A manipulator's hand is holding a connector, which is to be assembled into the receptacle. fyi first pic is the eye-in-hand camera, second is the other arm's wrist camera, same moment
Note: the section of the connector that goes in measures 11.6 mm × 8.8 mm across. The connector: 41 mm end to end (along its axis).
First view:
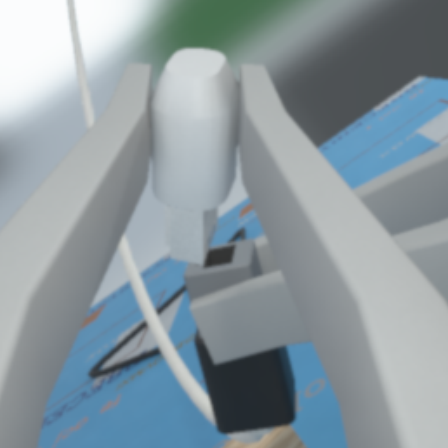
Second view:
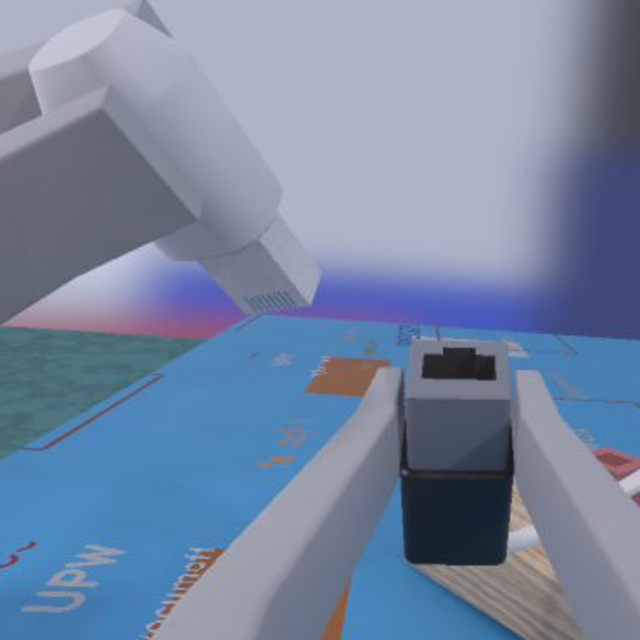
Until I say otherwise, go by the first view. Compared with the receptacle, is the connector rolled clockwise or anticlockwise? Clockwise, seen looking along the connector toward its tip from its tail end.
Clockwise
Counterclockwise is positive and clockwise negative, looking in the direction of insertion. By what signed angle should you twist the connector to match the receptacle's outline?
+10°
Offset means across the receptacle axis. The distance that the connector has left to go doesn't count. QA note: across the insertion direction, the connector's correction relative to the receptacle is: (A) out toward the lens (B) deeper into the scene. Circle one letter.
B
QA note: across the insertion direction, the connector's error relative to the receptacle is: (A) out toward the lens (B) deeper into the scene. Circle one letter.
A
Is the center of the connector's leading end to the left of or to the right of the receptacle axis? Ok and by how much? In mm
4.7 mm left
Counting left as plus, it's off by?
4.7 mm
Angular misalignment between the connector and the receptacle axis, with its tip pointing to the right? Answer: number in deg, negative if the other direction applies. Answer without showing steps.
-12
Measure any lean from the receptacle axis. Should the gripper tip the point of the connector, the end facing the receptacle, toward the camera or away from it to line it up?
Toward the camera
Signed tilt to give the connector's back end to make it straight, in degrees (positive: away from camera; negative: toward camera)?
+24°
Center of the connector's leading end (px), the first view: (194, 243)
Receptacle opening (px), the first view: (219, 256)
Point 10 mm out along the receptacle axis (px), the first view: (209, 217)
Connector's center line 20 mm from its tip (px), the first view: (195, 161)
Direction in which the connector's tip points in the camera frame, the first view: [-0.01, 0.87, 0.49]
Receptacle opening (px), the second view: (459, 366)
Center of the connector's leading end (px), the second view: (284, 294)
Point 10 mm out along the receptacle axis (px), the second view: (460, 315)
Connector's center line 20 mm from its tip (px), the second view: (202, 193)
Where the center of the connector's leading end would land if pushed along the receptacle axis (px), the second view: (296, 366)
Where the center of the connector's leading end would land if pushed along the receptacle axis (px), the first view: (210, 305)
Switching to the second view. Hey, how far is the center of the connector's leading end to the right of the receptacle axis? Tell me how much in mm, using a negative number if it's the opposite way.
-26.9
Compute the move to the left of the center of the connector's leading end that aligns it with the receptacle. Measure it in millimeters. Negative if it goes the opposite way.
-26.9
